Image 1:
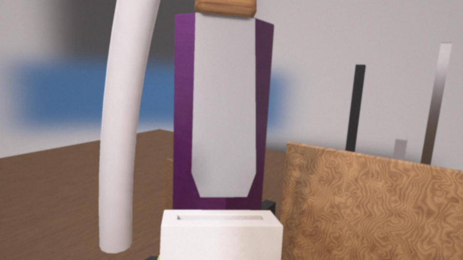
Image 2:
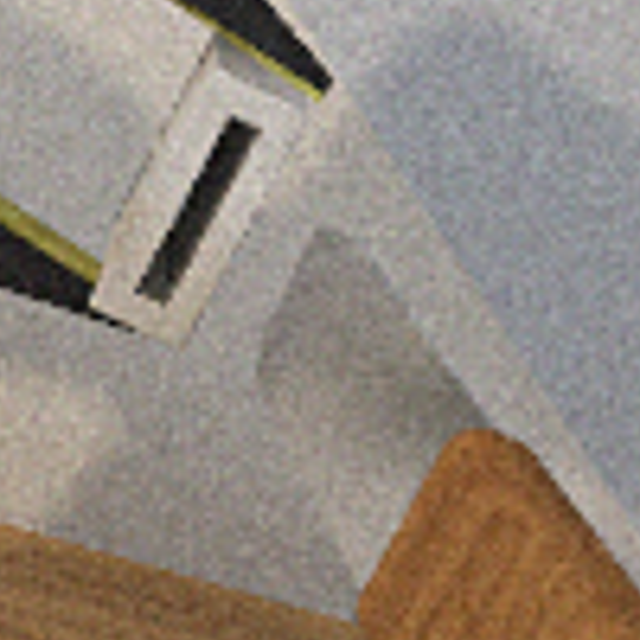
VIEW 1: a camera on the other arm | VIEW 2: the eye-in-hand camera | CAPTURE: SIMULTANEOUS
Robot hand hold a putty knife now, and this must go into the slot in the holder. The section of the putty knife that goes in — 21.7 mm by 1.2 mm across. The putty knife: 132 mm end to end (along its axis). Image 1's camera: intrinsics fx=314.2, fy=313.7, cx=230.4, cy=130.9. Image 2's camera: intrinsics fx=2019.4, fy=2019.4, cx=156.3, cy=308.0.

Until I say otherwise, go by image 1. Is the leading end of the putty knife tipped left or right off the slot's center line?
Right
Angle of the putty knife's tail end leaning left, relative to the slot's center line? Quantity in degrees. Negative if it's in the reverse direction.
+3
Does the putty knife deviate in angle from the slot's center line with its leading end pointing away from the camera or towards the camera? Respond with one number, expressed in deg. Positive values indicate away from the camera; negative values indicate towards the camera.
-13
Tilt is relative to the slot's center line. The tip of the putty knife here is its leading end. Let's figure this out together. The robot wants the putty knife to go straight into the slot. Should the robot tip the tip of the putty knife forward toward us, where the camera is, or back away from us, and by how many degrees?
Back away from us, 13 degrees.
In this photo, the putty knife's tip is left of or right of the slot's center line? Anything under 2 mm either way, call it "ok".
ok
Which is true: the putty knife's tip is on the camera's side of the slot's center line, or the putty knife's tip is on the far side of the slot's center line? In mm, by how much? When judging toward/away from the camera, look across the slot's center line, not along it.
Far side, 13.9 mm
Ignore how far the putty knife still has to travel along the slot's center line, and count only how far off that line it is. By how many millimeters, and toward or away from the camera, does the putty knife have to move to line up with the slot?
13.9 mm toward the camera.
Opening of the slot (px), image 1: (221, 216)
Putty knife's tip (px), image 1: (223, 197)
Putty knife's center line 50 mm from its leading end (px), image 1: (225, 54)
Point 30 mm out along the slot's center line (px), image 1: (226, 113)
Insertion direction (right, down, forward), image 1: [-0.05, 1.00, 0.07]
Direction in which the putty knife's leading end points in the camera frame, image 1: [-0.01, 0.99, -0.15]
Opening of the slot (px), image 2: (197, 213)
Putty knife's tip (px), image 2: (289, 286)
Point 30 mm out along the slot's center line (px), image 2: (188, 277)
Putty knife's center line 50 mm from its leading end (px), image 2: (398, 463)
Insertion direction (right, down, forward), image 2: [0.05, -0.27, 0.96]
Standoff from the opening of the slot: 1.9 mm
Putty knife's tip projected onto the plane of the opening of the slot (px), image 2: (289, 282)
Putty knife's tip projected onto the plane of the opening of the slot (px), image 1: (223, 202)
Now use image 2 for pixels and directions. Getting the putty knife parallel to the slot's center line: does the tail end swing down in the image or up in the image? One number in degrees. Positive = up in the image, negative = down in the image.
+5
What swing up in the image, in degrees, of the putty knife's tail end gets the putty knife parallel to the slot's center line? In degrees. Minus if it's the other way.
+5
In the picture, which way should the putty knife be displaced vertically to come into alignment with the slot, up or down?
Up
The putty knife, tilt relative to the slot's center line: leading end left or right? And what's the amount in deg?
Left, 12°
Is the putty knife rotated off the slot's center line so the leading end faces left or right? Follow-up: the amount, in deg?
Left, 12°
